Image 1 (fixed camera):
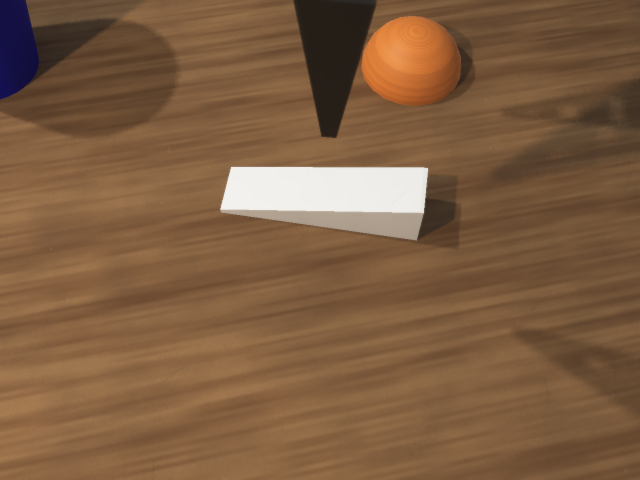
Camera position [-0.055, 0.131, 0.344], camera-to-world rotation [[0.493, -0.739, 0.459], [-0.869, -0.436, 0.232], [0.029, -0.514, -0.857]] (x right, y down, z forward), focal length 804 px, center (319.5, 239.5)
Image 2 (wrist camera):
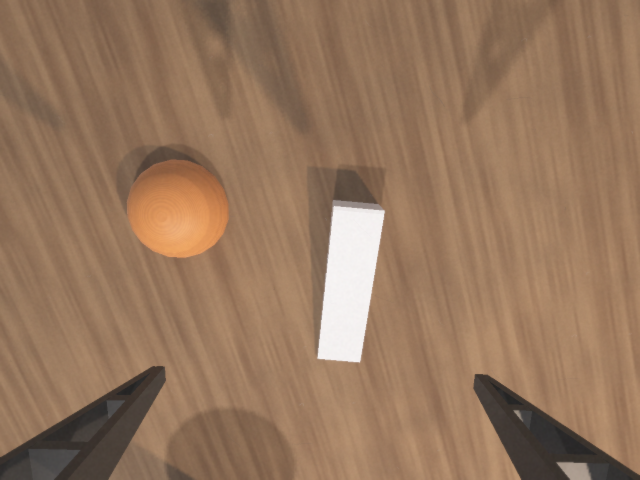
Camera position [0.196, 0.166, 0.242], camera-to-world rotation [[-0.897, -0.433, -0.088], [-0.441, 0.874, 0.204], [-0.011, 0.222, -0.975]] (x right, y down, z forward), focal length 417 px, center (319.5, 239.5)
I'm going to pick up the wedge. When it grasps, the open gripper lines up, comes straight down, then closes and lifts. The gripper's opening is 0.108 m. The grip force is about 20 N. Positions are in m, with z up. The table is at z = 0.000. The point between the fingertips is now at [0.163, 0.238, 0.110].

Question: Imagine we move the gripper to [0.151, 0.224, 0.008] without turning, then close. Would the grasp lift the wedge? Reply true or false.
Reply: true

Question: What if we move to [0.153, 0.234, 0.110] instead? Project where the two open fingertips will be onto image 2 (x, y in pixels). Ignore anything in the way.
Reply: [195, 374] and [504, 382]

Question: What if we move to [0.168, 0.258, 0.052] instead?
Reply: [185, 339] and [403, 344]

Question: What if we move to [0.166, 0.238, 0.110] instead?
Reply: [157, 370] and [467, 377]

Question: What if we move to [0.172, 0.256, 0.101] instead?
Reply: [133, 391] and [419, 398]
